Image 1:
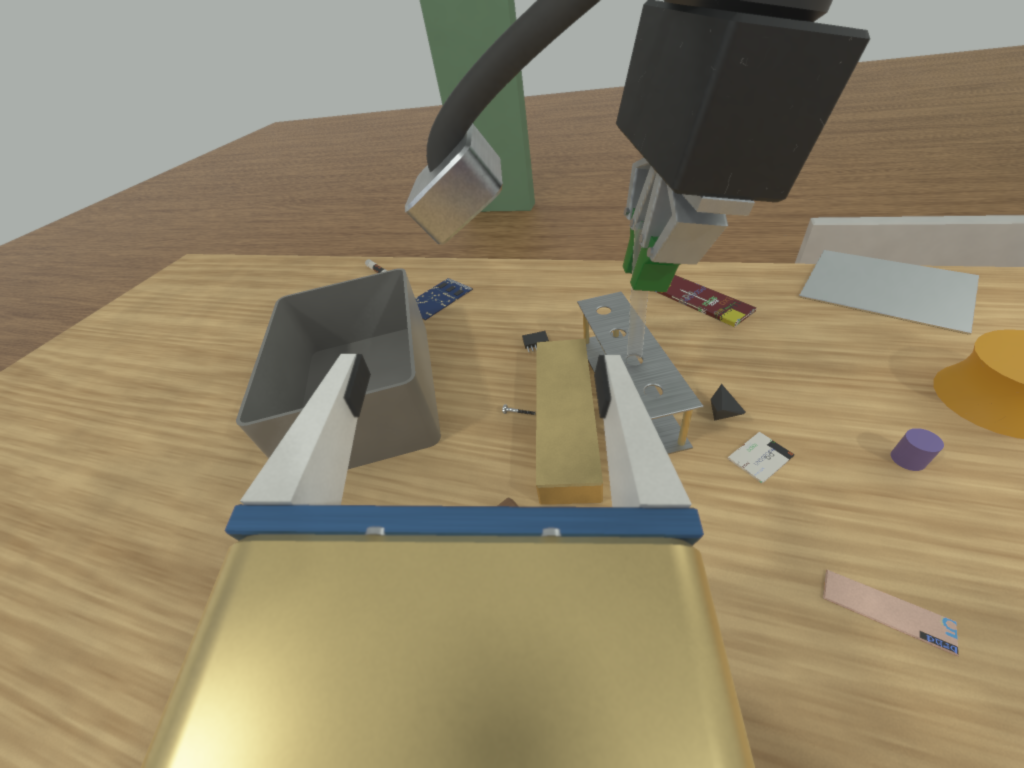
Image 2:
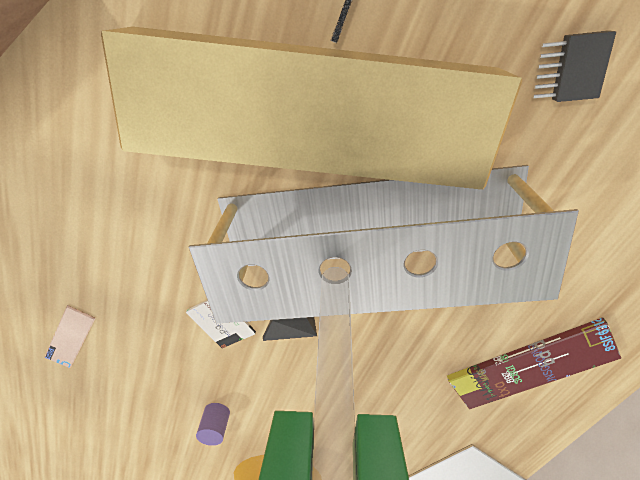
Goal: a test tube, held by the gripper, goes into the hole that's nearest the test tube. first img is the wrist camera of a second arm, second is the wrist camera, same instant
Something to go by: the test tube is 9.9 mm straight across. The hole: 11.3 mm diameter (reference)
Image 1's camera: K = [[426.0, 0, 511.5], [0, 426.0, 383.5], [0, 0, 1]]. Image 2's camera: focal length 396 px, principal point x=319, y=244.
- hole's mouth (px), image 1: x=634, y=359
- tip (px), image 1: x=634, y=355
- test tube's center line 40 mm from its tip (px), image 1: x=638, y=305
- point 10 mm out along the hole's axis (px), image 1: x=635, y=348
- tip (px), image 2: x=335, y=276
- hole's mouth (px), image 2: x=335, y=270
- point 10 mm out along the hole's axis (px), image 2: x=334, y=287
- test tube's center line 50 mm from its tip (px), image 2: x=334, y=393
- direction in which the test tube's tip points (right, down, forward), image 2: [0.04, -0.53, 0.85]
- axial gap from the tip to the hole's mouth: 3.7 mm
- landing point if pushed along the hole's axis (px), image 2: x=335, y=270
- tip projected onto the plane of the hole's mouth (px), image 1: x=634, y=359
